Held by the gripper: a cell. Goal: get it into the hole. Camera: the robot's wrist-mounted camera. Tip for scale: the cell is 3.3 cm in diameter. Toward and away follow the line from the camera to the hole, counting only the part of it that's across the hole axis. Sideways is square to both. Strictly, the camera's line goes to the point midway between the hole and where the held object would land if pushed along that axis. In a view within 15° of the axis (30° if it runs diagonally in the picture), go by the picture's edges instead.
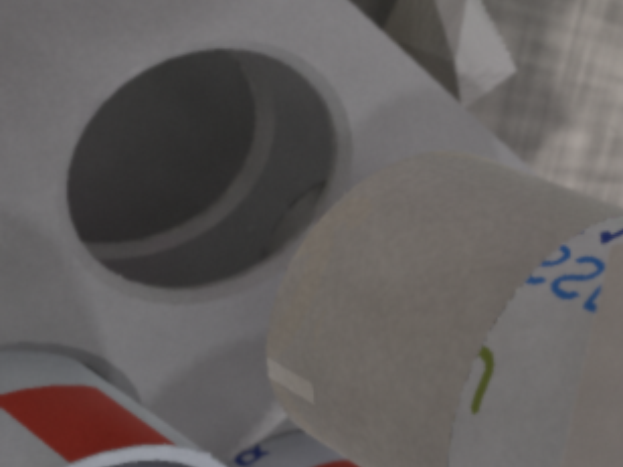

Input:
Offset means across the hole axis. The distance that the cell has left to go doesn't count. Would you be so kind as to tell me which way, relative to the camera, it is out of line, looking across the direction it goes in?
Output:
Toward the camera
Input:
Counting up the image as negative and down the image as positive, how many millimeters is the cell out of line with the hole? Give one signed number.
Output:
+3.0 mm
